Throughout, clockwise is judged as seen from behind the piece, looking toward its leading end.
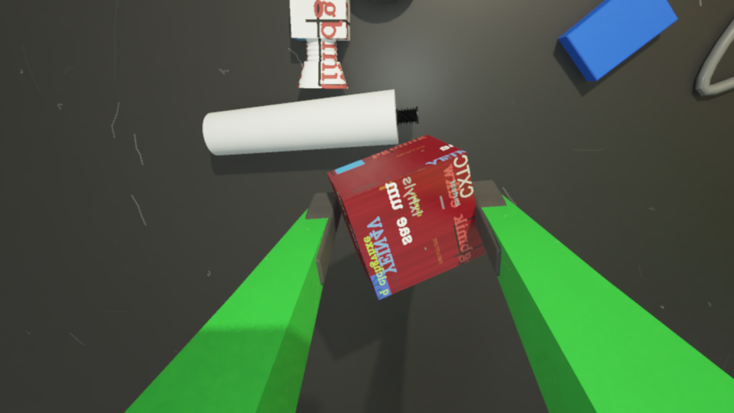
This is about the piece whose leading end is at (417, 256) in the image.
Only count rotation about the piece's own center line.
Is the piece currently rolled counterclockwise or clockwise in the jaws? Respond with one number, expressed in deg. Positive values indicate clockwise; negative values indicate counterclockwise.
-19
